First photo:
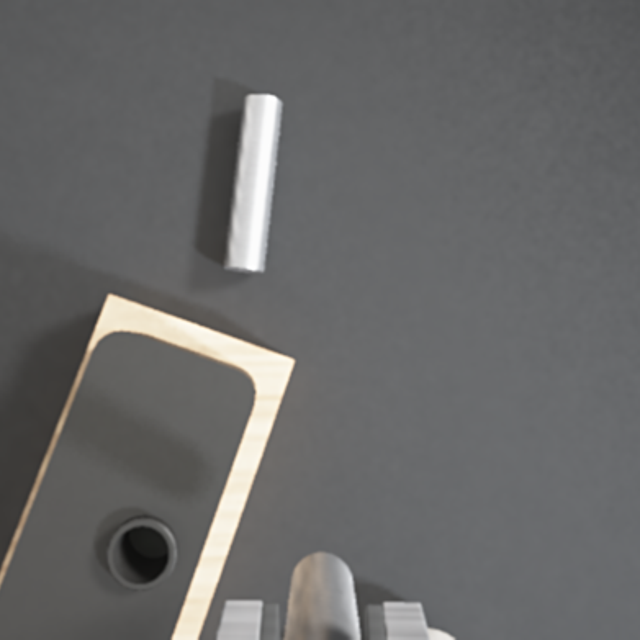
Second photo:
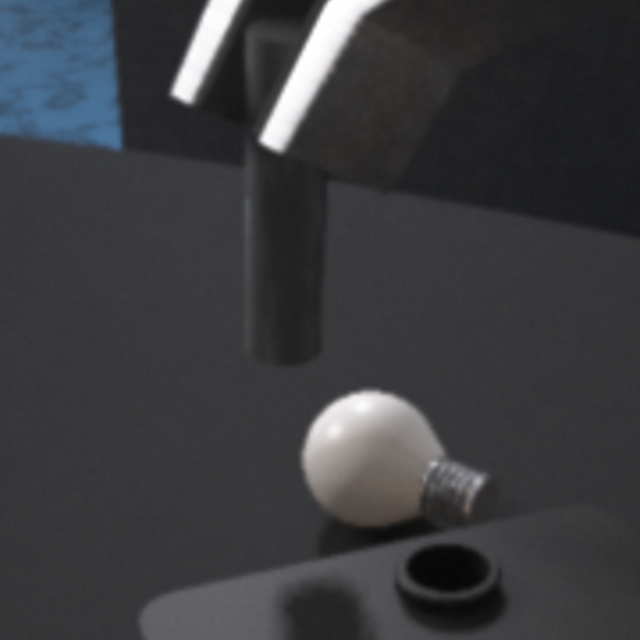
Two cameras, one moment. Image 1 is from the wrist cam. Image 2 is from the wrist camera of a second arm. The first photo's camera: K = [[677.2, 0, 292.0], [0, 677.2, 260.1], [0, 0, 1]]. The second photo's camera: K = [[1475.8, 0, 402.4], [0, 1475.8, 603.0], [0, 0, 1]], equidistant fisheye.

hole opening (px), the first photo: (141, 555)
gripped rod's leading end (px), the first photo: (321, 584)
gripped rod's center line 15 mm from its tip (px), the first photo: (322, 614)
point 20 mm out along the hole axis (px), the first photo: (123, 586)
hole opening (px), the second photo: (448, 567)
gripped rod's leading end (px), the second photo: (284, 346)
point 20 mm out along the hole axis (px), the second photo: (451, 450)
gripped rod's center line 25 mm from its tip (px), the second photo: (286, 201)
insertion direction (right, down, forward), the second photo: [0.00, 0.80, 0.61]
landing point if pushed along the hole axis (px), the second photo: (289, 463)
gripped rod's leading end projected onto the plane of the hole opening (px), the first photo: (313, 551)
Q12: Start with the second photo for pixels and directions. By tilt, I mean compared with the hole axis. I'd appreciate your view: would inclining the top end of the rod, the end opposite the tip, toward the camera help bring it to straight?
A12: No
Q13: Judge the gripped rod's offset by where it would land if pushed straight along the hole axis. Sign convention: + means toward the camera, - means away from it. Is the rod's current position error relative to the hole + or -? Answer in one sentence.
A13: The error is -.
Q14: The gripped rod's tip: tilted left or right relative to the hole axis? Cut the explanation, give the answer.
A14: left
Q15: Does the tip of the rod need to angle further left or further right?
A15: Further right
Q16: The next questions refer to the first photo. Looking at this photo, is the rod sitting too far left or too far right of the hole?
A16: It's sitting too far right.
